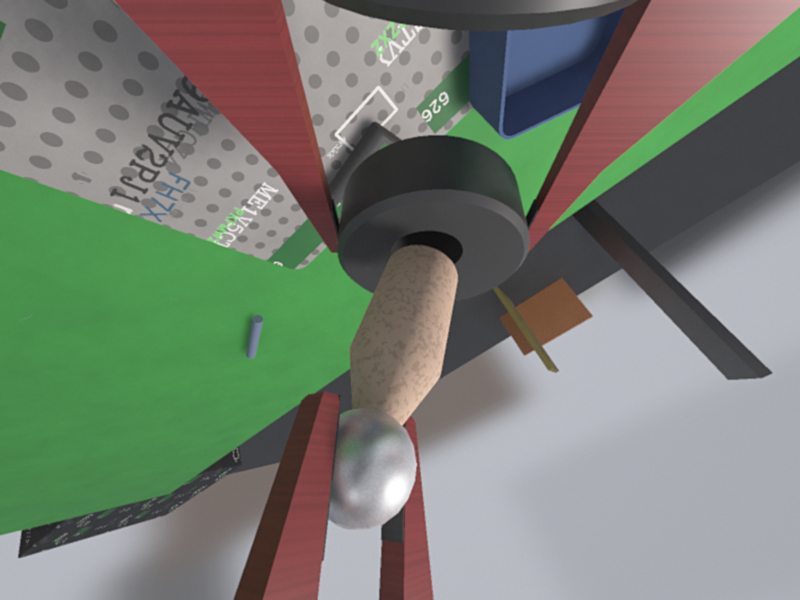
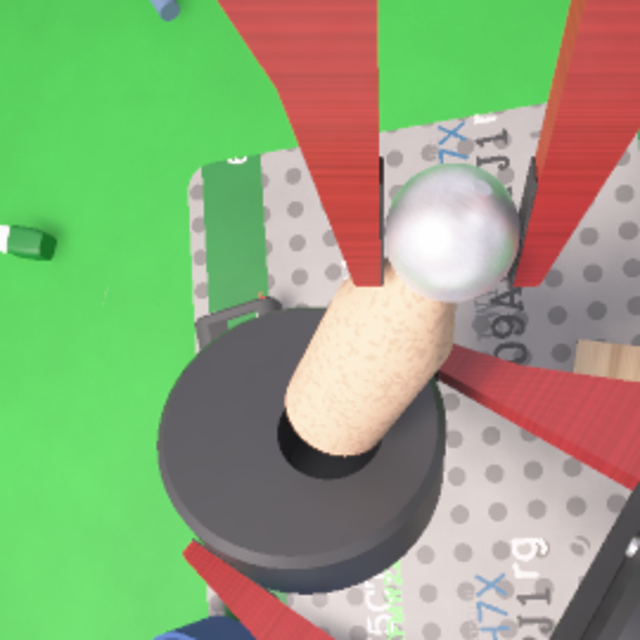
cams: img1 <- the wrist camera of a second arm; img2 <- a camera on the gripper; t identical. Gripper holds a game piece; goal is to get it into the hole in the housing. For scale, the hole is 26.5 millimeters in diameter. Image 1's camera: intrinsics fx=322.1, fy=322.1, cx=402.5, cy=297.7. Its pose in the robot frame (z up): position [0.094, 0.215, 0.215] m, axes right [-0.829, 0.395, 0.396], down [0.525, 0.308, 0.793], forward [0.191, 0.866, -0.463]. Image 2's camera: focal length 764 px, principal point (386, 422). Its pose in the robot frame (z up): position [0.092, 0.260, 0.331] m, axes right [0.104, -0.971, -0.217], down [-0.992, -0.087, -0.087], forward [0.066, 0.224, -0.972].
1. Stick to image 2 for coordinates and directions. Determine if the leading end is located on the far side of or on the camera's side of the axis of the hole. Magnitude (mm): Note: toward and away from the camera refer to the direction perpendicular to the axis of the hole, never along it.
Far side, 0.3 mm

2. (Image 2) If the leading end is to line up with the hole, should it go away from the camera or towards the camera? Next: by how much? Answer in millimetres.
Towards, 0.3 mm
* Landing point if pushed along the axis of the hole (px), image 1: (420, 250)
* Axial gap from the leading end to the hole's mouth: 10.1 mm
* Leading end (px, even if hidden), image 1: (421, 274)
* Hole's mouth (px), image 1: (426, 253)
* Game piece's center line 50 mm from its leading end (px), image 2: (419, 282)
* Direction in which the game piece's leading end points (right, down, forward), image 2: [-0.35, 0.44, 0.83]
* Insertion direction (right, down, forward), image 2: [0.04, 0.44, 0.90]
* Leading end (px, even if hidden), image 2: (337, 407)

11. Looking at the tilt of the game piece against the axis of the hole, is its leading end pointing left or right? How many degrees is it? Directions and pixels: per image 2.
Left, 22°

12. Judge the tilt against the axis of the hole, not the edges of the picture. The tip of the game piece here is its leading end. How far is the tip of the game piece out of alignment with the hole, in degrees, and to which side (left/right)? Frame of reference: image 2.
22 degrees, left

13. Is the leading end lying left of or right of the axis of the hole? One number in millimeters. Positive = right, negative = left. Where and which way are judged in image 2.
2.8

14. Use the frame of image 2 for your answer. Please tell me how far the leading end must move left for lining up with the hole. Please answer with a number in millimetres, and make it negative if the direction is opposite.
2.8
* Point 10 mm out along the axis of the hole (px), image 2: (325, 411)
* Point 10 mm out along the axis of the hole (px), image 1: (427, 277)
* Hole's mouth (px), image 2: (330, 430)
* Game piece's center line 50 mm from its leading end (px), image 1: (381, 404)
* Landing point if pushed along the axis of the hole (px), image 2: (341, 426)
